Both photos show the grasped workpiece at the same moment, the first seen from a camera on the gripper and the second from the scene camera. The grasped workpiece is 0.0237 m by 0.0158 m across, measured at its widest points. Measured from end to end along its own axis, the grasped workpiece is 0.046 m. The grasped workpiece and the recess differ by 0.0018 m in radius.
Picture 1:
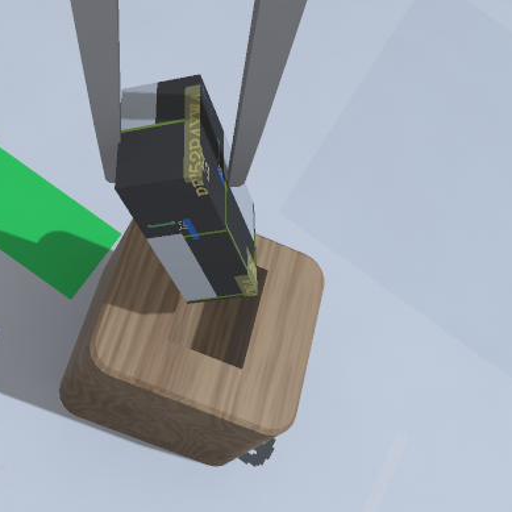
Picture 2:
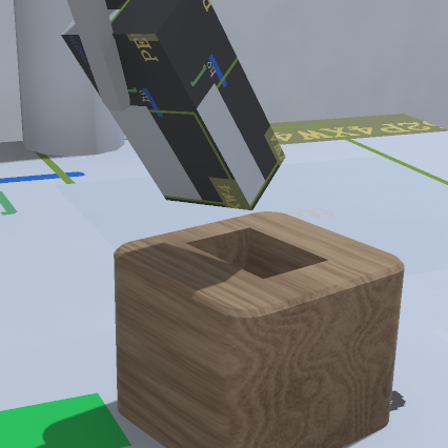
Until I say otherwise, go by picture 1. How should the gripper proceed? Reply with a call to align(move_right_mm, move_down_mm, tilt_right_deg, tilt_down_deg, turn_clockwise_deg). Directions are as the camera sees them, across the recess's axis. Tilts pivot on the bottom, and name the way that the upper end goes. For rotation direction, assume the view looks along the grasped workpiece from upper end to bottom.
align(5.4, 5.3, 34, 6, 16)
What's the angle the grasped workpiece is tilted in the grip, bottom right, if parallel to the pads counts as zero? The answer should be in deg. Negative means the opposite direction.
+20
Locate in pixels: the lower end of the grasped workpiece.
[221, 252]
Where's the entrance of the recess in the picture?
[219, 303]
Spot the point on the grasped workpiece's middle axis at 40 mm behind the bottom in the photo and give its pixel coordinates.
[168, 147]
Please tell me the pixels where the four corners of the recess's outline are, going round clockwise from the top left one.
[197, 241], [268, 270], [242, 369], [166, 339]
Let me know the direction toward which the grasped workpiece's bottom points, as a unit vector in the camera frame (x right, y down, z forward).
[0.27, 0.54, 0.80]
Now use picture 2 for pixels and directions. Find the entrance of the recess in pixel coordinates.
[256, 251]
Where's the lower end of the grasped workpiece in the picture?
[225, 178]
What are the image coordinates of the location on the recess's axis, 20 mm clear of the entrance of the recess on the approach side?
[259, 165]
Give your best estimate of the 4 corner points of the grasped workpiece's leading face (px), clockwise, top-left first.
[200, 150], [285, 157], [252, 210], [166, 200]
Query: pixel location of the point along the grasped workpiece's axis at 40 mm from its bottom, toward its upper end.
[142, 31]
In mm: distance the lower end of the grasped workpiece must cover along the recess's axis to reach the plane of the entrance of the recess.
17.2 mm
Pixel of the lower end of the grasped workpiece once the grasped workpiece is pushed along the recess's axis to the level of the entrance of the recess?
[223, 252]
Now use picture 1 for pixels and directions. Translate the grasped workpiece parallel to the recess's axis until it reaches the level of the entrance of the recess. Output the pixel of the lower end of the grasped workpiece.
[198, 280]
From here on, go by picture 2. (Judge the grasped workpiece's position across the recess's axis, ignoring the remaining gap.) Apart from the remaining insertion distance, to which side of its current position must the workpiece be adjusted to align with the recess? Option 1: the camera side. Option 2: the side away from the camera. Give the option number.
2
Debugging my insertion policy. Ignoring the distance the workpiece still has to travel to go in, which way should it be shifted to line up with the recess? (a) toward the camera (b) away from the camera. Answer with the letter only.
b
